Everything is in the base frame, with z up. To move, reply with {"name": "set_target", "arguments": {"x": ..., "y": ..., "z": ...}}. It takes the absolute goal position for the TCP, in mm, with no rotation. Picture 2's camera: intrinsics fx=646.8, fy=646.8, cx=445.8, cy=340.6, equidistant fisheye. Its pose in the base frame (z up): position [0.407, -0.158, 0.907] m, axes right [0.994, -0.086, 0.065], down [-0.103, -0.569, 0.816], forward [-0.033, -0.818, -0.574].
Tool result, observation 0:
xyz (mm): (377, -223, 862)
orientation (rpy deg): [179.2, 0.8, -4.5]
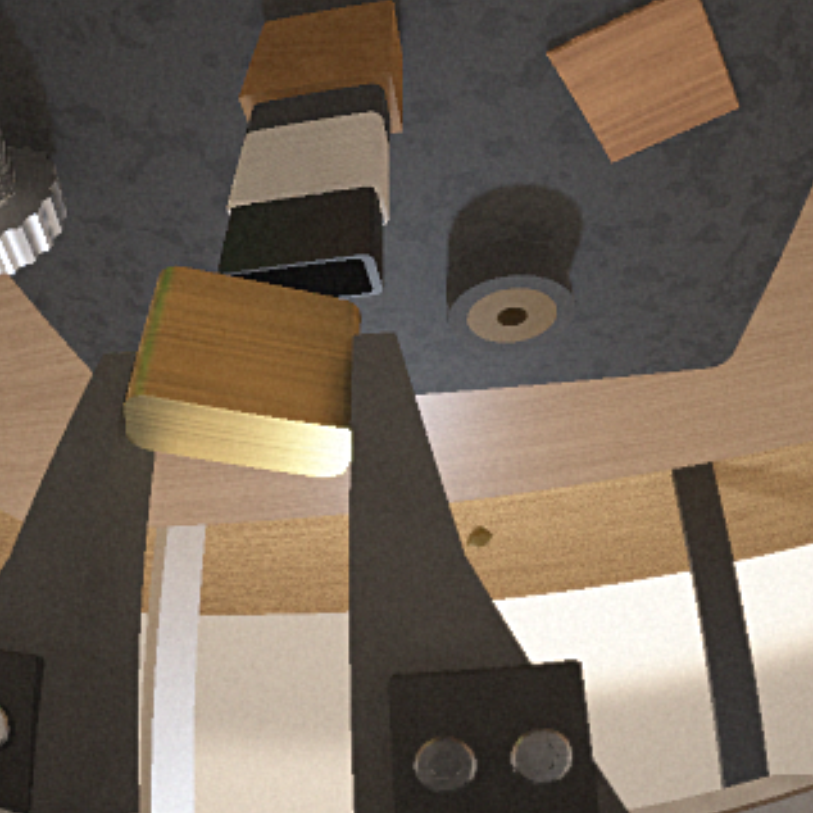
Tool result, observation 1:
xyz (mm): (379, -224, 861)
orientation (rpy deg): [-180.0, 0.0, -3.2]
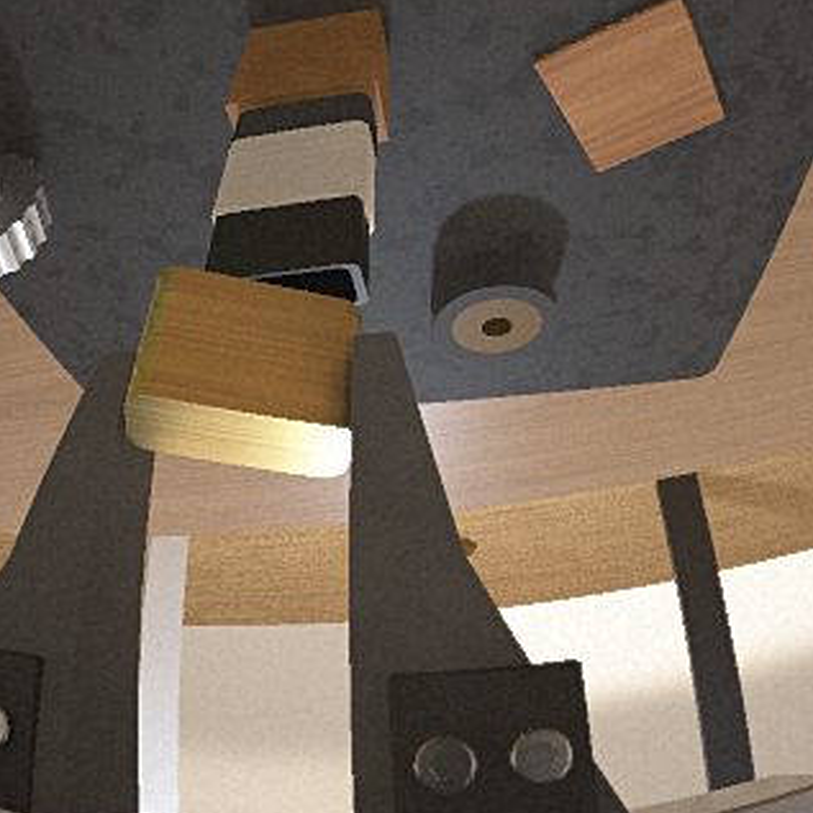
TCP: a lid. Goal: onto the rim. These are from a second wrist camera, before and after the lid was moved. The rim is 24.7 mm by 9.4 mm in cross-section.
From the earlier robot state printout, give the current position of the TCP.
(379, -224, 861)
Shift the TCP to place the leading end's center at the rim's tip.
{"name": "set_target", "arguments": {"x": 381, "y": -229, "z": 854}}
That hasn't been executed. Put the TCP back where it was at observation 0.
{"name": "set_target", "arguments": {"x": 377, "y": -223, "z": 862}}
